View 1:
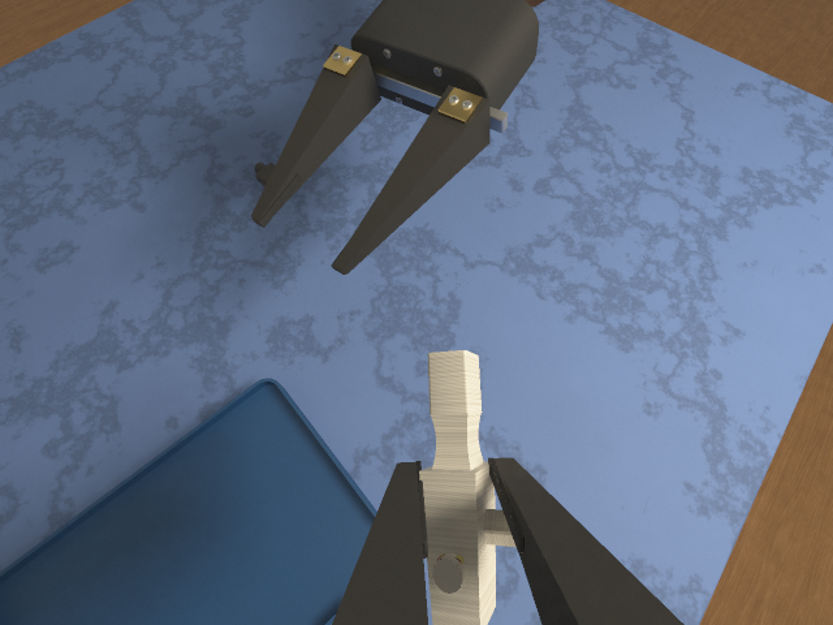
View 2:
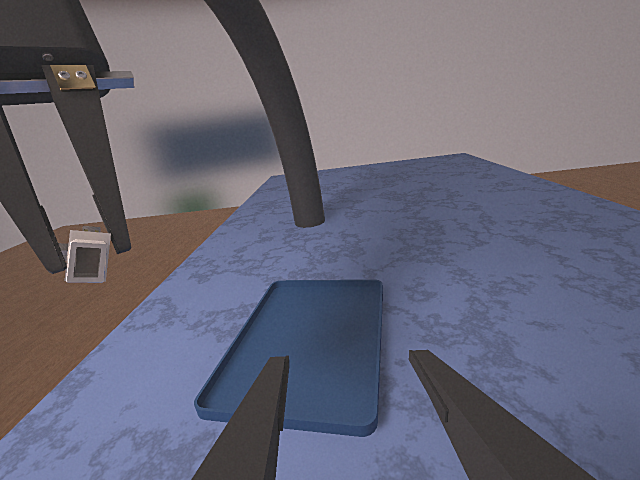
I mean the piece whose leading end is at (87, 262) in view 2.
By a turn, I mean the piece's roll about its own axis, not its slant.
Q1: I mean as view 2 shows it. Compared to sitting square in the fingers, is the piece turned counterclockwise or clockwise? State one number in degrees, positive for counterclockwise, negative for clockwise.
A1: -24
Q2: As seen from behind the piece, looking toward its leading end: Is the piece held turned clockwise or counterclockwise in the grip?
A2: Counterclockwise
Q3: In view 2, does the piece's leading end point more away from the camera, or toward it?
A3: Toward
